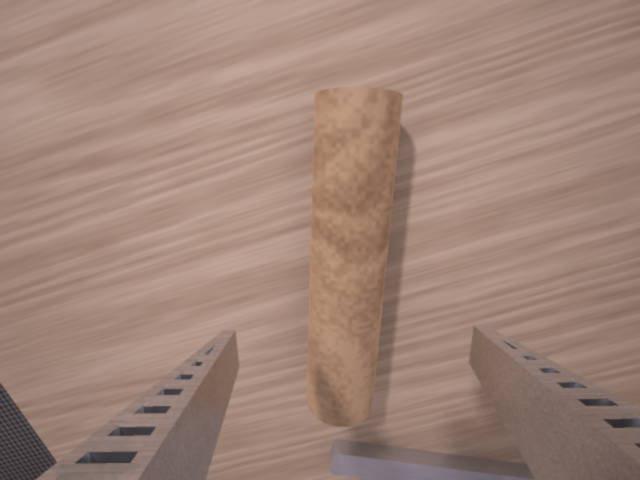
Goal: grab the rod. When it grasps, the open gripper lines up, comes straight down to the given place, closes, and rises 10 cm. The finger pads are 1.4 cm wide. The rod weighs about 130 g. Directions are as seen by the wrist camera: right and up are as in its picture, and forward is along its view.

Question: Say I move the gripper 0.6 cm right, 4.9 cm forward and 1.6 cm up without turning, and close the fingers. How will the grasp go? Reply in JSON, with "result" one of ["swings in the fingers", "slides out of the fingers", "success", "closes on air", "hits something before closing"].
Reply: {"result": "slides out of the fingers"}

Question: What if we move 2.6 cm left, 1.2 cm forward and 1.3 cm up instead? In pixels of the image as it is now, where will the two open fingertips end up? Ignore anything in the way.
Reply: [175, 302] and [384, 298]

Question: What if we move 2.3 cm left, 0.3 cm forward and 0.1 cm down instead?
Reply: [173, 348] and [400, 344]

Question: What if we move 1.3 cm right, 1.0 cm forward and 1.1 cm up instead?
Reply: [279, 308] and [492, 304]

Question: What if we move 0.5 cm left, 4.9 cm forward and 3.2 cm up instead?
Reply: [254, 248] and [412, 245]

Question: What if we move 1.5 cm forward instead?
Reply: [247, 335] and [452, 331]

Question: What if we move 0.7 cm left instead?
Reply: [215, 348] and [449, 344]

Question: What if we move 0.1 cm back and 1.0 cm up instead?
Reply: [236, 321] and [473, 316]

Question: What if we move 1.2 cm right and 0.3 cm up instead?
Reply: [274, 339] and [507, 335]
